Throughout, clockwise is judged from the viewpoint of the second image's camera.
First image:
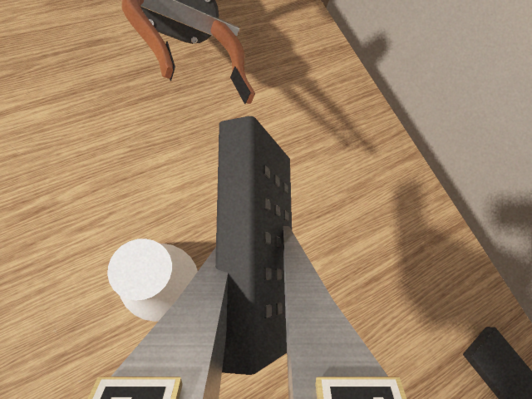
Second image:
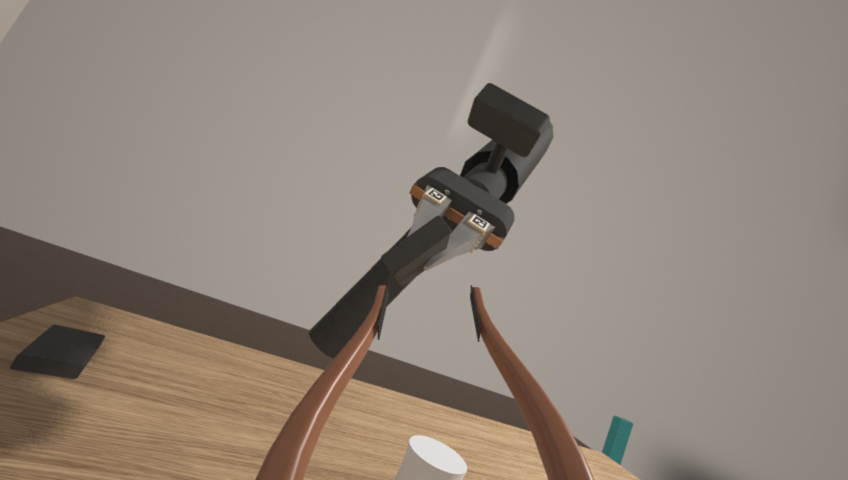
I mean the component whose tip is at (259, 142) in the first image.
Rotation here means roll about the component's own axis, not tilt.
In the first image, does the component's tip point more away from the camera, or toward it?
away

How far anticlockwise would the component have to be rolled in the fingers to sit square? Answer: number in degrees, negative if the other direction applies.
20

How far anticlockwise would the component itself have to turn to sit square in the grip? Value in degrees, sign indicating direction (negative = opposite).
20
